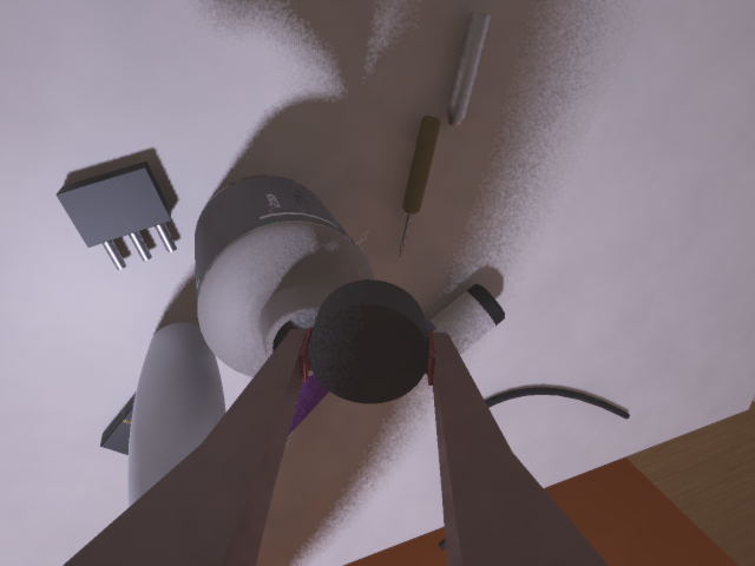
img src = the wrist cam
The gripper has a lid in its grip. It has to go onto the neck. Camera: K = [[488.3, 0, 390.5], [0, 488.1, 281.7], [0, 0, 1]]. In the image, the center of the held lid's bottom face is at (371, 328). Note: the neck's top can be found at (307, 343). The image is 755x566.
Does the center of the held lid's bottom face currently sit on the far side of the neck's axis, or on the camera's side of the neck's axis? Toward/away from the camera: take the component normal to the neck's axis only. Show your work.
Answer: Leading end at (371, 328), neck at (307, 343)
Gap along the axis ≈ 17.2 mm
Pushed straight on, it lands at (355, 304)
Its miss has a component of 12.8 px towards the camera
Scale that way ≈ 2.33 px/mm
Offset = 12.8 / 2.33 = 5.5 mm
Final answer: Camera's side
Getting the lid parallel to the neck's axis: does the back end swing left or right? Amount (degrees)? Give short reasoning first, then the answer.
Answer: Leading end at (371, 328)
10 mm back along its center line: (369, 345)
If it were straight, that would be at (381, 344)
The difference has a component of 11.2 px left
At about 3.22 px/mm, that's 11.2 / 3.22 = 3.5 mm
Its back end leans asin(3.5 / 10) = 20° that way, so its leading end points right
Final answer: Right, 20°
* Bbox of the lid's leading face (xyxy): [316, 279, 426, 372]
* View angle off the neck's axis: 35°
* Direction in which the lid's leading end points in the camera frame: [0.02, -0.45, 0.89]
